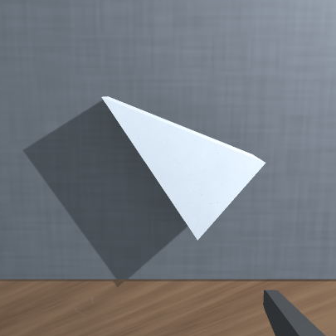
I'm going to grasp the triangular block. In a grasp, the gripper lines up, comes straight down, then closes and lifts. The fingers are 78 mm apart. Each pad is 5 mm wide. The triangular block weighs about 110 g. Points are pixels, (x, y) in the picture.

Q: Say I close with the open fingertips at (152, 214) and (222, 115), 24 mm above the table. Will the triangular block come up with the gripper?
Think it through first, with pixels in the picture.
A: Way in: clear.
The fingers overlap it by 13 mm from their tips.
Width at the pads: 45 mm
Once gripped, the pads press on it about 20° from head-on.
Weight: about 110 g
Center of mass: (186, 163), 1 mm horizontally from the middle of where it's gripped
The pads can hold that.
Answer: Yes
